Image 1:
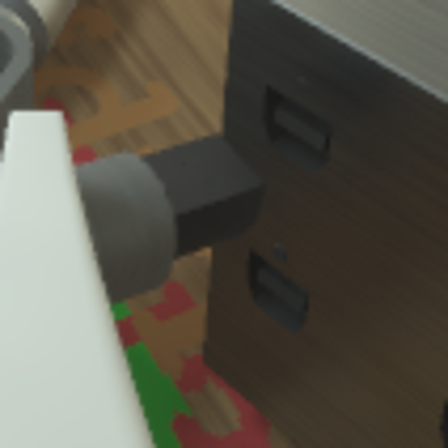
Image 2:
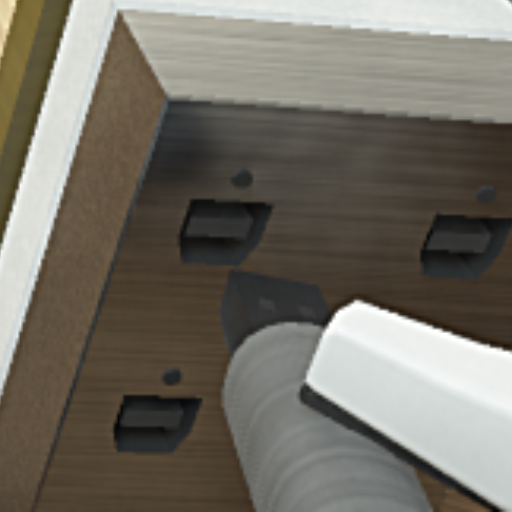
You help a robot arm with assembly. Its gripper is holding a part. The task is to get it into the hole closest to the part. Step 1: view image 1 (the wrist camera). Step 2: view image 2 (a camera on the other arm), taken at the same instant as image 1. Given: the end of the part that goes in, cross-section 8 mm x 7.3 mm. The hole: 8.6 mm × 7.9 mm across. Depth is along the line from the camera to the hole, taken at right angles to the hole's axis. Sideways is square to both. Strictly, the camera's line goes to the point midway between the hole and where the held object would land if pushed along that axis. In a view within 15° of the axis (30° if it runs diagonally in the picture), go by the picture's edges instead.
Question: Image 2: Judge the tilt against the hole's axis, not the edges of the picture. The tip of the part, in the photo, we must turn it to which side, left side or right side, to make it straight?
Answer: left
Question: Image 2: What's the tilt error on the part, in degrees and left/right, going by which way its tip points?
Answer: 4° right
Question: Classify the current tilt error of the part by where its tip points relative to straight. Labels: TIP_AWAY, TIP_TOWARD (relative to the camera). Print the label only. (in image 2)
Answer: TIP_AWAY
